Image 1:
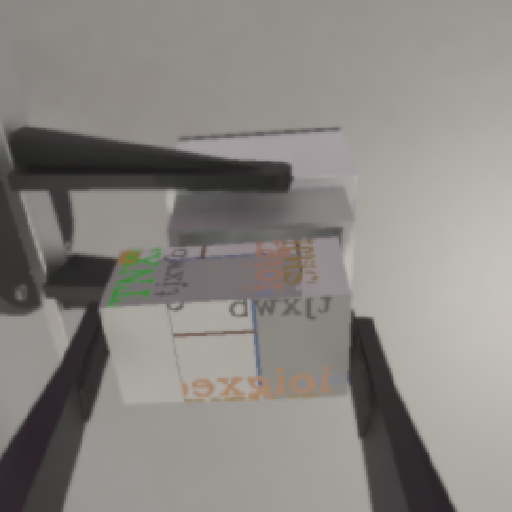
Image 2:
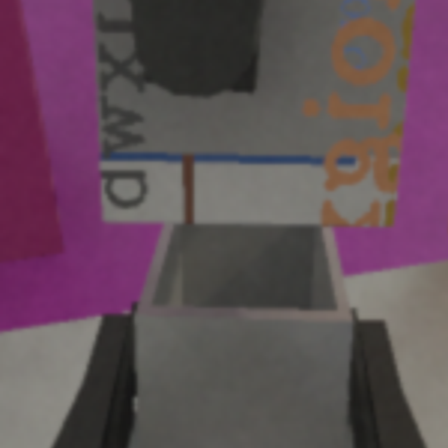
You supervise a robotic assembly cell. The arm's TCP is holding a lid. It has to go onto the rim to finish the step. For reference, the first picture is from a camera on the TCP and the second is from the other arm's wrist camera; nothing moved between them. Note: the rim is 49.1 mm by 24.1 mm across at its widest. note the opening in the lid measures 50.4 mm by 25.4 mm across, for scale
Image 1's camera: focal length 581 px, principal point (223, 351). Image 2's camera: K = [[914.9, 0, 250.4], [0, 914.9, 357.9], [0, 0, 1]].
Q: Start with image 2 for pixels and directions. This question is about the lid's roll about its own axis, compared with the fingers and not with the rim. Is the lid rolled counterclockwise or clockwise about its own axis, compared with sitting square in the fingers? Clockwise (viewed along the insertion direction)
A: counterclockwise

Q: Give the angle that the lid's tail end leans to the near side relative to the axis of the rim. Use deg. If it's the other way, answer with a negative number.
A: 0

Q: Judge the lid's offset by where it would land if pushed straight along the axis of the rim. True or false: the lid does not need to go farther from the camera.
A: False

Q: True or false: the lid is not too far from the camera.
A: True

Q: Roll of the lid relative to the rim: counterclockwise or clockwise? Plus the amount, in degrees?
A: counterclockwise, 1°
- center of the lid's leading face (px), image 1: (232, 292)
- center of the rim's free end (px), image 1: (261, 265)
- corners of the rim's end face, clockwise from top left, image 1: (166, 229), (354, 220), (349, 299), (178, 306)
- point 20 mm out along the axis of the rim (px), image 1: (261, 305)
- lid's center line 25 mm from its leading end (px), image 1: (228, 351)
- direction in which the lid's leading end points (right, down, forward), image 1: [0.05, -0.61, 0.79]
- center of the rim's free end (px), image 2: (247, 246)
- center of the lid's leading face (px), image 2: (246, 158)
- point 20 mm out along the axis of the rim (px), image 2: (251, 93)
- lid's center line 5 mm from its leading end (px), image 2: (247, 116)
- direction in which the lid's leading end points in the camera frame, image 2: [-0.02, 0.90, 0.44]
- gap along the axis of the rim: 1.4 cm
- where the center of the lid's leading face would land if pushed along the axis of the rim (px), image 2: (244, 264)
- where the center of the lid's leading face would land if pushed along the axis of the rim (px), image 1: (234, 266)
